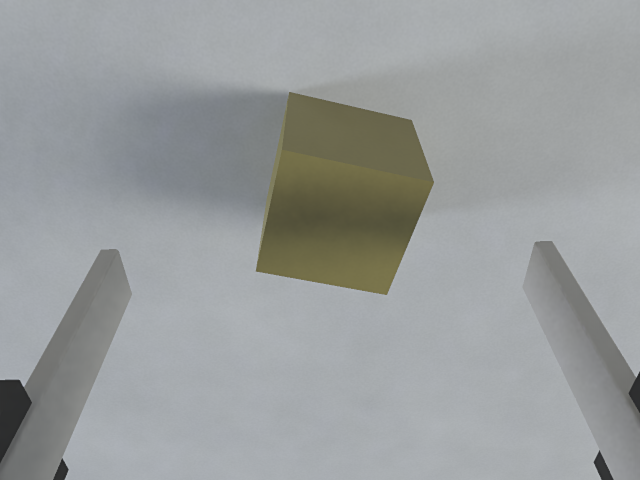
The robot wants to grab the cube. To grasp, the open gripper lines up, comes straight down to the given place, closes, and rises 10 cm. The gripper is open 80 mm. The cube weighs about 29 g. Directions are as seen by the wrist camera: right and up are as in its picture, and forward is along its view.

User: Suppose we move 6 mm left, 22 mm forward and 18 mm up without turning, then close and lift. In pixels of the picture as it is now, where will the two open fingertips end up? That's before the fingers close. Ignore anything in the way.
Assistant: (133, 191) and (464, 184)

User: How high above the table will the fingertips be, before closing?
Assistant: 16 mm

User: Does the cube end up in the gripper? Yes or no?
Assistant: Yes

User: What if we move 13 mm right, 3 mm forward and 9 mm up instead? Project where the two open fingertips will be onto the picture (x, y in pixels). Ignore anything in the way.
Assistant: (192, 229) and (583, 222)

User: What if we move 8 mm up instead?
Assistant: (125, 230) and (527, 222)

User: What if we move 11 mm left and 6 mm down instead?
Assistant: (69, 304) and (469, 297)
